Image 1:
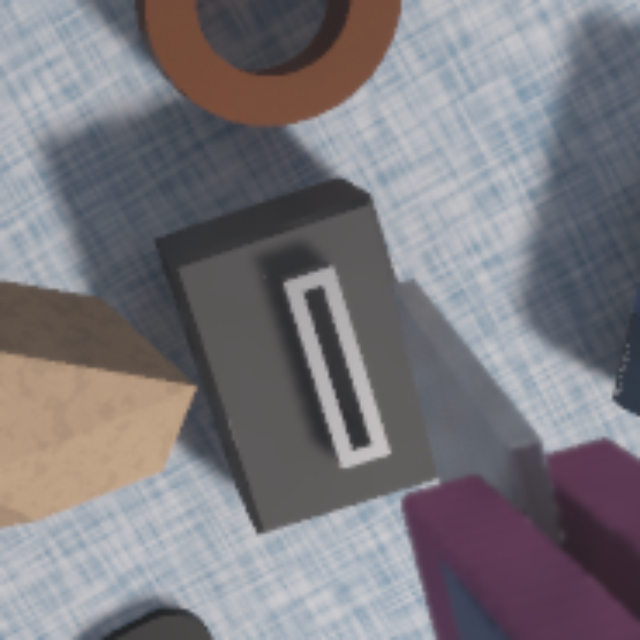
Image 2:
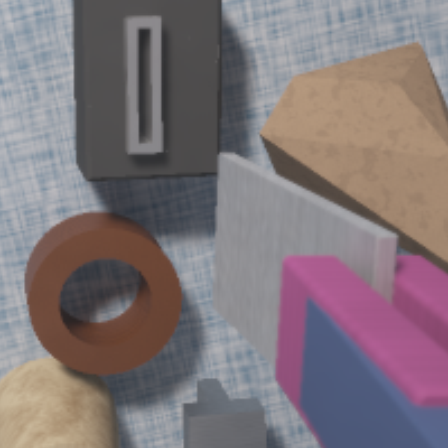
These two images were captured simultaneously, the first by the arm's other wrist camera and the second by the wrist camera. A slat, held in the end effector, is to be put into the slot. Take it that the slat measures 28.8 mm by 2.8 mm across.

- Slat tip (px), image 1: (430, 395)
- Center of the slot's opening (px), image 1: (337, 369)
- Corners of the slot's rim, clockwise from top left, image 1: (302, 291), (322, 284), (372, 445), (352, 451)
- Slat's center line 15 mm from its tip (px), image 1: (458, 439)
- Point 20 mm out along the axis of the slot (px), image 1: (367, 403)
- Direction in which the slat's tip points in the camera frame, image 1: [0.11, -0.24, 0.96]
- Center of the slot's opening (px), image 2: (144, 86)
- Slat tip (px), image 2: (222, 230)
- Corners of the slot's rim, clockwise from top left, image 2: (137, 28), (151, 27), (152, 143), (138, 144)
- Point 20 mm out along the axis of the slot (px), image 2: (161, 98)
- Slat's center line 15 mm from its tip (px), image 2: (256, 255)
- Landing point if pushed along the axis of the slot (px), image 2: (147, 152)
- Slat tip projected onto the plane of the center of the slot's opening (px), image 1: (306, 276)
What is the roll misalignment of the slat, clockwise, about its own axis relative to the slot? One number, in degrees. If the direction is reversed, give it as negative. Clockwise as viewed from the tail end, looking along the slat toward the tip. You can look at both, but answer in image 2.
2
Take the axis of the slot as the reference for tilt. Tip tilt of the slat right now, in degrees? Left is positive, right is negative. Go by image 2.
+6°
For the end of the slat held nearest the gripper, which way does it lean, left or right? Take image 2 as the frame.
right
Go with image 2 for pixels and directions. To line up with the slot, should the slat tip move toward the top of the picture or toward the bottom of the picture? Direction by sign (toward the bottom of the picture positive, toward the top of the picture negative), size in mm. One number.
-17
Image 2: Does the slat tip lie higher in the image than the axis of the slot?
No
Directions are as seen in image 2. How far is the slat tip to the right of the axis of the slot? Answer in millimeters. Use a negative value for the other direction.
1
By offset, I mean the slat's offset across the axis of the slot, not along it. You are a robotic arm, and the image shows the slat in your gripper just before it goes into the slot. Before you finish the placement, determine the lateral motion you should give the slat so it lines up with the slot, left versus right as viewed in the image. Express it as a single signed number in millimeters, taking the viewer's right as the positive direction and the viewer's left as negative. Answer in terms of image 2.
-1 mm
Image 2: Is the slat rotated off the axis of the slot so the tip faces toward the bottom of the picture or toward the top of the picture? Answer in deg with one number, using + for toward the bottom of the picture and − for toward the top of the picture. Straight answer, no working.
1
